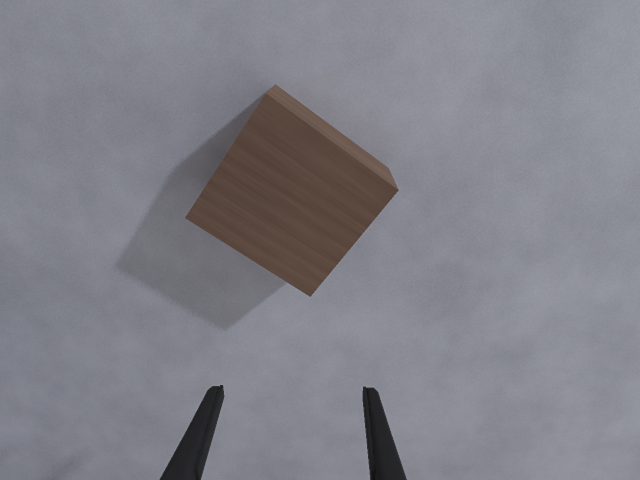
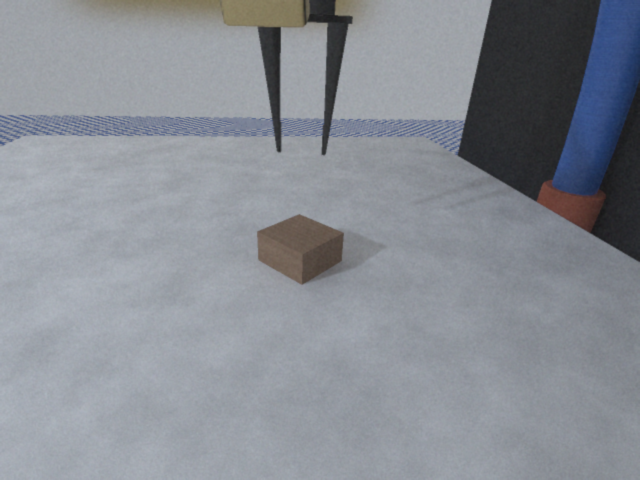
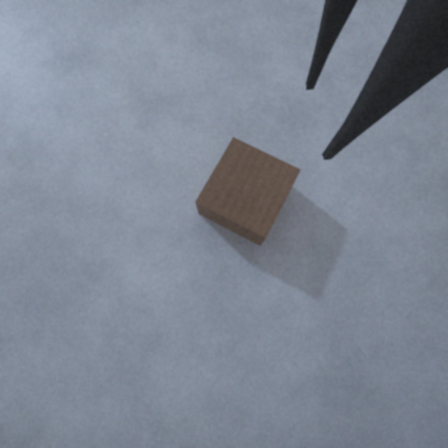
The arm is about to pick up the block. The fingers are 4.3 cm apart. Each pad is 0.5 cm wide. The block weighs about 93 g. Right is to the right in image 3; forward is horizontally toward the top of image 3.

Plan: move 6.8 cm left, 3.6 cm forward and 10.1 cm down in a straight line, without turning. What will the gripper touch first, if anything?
The block
